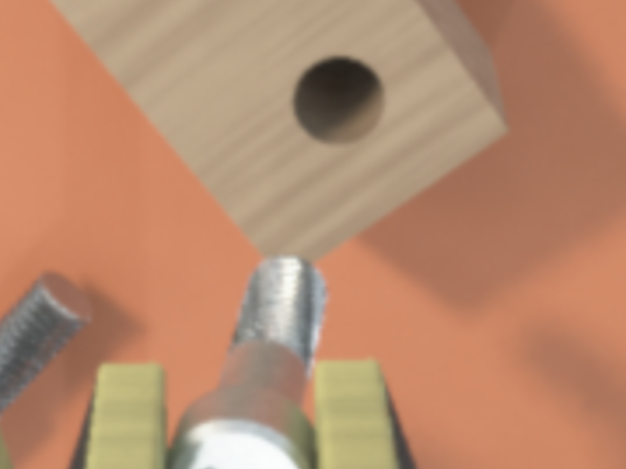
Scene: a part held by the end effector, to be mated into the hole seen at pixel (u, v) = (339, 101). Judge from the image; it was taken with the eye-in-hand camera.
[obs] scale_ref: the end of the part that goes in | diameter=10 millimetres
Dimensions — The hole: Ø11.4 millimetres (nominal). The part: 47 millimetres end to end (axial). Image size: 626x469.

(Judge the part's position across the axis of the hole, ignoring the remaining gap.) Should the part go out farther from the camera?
No
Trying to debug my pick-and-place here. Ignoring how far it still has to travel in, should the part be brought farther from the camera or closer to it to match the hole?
Closer
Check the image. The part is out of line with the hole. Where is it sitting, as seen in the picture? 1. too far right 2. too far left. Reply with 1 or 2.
2
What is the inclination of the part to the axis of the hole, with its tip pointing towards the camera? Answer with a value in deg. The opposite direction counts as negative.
0
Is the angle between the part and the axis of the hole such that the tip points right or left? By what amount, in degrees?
5 degrees right
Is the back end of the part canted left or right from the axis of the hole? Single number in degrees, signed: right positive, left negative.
-5
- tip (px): [287, 289]
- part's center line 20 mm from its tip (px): [268, 365]
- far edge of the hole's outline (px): [337, 145]
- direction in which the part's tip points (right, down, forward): [0.13, -0.53, 0.84]
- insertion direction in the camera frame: [0.04, -0.54, 0.84]
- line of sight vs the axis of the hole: 20 degrees
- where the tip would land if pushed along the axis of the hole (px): [290, 249]
